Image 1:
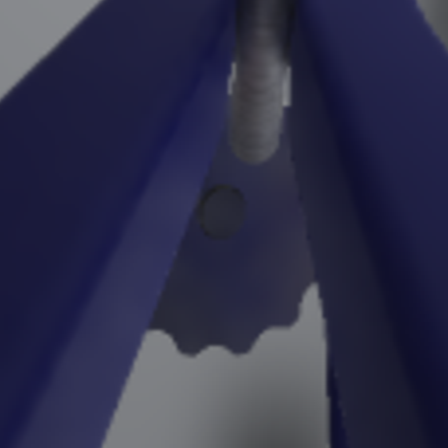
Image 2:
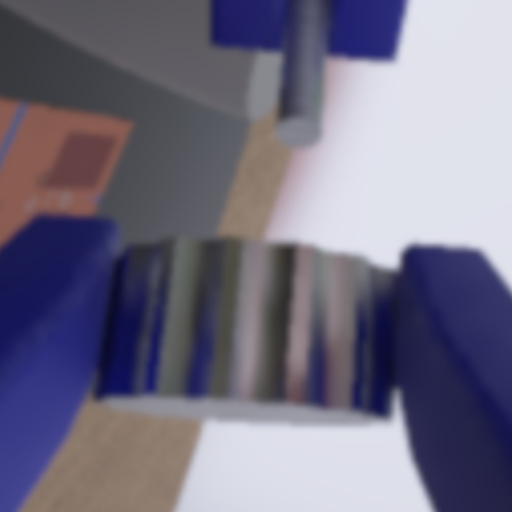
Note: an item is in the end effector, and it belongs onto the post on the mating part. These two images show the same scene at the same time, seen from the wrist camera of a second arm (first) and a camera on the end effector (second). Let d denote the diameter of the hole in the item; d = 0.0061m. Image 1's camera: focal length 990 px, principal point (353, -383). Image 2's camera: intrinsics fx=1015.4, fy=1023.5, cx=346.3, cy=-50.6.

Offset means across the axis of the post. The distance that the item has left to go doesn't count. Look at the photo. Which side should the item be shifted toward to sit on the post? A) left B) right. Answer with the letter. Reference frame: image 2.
B
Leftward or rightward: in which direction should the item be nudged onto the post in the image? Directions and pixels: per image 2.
Rightward
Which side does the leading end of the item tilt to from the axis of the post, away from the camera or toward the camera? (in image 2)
Toward
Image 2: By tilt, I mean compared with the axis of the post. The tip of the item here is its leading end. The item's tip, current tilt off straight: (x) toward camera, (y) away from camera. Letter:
x
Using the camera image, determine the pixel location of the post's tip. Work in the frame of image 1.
(254, 137)
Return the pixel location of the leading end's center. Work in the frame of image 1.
(222, 211)
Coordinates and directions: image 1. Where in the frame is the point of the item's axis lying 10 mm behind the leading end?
(223, 213)
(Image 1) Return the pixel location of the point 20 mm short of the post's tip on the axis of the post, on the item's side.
(248, 211)
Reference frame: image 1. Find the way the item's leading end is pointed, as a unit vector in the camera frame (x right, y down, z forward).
[0.09, -0.53, -0.84]
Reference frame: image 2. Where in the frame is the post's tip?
(298, 133)
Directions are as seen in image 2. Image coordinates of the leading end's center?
(258, 270)
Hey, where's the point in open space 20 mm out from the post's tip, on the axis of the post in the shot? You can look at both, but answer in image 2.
(288, 284)
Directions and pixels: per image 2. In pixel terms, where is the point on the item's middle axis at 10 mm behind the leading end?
(248, 371)
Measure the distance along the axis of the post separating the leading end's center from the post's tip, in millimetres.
19.0
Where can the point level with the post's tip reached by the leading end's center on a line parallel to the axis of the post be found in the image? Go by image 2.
(271, 127)
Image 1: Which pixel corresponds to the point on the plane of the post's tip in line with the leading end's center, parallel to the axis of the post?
(225, 141)
